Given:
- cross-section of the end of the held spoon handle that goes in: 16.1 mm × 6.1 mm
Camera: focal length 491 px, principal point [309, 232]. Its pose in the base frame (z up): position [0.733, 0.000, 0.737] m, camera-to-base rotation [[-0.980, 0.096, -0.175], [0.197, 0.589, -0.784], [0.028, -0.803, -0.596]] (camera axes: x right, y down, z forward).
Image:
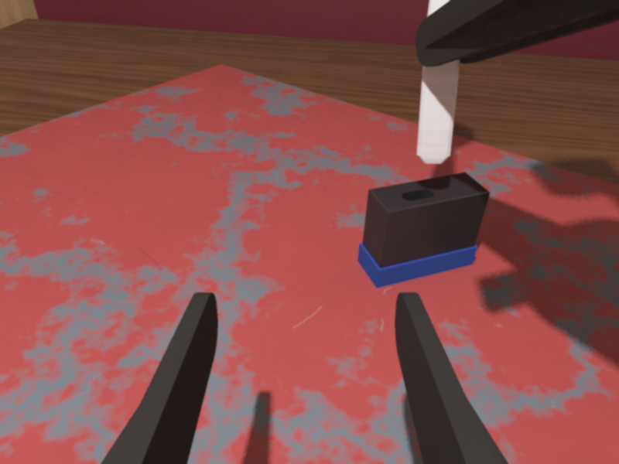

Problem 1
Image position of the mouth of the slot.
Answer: [417, 194]

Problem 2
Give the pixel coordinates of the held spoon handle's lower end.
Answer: [432, 162]

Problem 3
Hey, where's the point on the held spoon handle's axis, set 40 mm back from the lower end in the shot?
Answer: [440, 78]

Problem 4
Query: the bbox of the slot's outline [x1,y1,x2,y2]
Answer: [401, 189, 433, 200]

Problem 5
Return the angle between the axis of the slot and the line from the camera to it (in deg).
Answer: 59°

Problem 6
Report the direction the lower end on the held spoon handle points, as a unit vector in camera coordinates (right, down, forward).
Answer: [0.03, 0.90, 0.44]

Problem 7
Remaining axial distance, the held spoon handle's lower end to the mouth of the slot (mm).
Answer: 21.3 mm

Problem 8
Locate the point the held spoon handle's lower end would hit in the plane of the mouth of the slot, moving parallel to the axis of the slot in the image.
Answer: [425, 198]

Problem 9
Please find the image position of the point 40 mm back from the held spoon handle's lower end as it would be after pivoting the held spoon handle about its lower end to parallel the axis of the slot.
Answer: [448, 82]

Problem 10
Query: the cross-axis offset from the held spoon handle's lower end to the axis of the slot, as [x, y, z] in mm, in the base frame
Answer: [2.5, -4.2, 0.0]

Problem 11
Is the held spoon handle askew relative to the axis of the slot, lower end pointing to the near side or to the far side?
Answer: near side

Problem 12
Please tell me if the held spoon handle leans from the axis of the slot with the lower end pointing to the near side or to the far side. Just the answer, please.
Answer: near side

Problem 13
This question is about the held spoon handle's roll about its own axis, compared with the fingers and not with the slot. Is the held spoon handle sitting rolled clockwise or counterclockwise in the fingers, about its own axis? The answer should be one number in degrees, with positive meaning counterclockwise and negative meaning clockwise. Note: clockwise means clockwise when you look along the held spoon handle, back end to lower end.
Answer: -31

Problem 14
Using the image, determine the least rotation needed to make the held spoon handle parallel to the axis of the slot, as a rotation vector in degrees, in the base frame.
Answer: [-11, -1, 0]

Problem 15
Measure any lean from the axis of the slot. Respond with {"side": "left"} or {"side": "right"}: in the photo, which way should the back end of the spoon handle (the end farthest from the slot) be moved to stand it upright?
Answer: {"side": "right"}

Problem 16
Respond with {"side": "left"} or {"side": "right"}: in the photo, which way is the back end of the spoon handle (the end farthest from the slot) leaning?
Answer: {"side": "left"}

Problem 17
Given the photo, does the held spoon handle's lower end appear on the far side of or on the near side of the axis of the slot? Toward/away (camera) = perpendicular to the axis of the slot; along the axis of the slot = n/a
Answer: near side

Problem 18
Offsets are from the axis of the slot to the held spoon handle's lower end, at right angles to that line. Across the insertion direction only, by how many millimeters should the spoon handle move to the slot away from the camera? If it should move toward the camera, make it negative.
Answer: +2.6 mm

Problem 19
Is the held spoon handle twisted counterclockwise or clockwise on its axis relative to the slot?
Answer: clockwise

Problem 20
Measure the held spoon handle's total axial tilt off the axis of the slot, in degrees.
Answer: 11°
